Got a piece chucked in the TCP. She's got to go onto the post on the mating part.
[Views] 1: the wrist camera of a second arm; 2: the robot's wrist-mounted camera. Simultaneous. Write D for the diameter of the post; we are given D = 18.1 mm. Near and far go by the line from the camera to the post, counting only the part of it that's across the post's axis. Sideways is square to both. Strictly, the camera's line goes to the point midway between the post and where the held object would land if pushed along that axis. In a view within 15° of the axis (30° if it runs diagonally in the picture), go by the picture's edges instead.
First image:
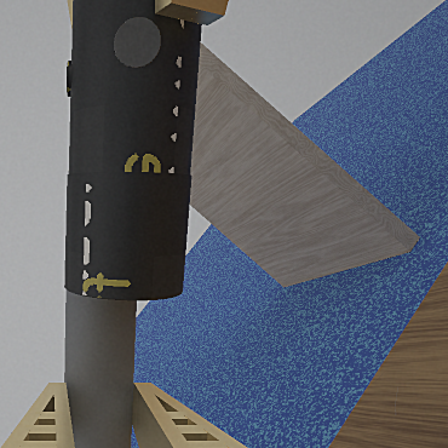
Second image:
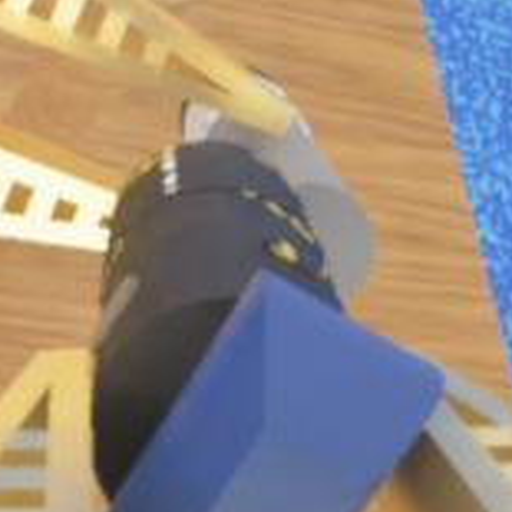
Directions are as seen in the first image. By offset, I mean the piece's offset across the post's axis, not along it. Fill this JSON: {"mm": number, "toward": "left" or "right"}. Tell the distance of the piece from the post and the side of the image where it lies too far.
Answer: {"mm": 5, "toward": "right"}
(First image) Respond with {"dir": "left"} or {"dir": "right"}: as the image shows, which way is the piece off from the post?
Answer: {"dir": "right"}
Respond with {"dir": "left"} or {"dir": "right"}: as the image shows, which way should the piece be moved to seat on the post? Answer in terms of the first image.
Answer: {"dir": "left"}
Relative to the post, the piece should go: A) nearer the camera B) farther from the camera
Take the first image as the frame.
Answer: B
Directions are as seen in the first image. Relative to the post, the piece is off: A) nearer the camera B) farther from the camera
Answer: A
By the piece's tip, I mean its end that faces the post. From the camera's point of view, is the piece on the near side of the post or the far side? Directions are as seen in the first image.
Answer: The near side.
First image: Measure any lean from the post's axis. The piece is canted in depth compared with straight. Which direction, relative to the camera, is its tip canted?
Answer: Away from the camera
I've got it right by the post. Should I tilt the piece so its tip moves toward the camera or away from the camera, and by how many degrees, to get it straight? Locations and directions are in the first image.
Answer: Tip toward the camera, 4°
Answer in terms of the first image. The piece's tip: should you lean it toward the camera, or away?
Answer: toward
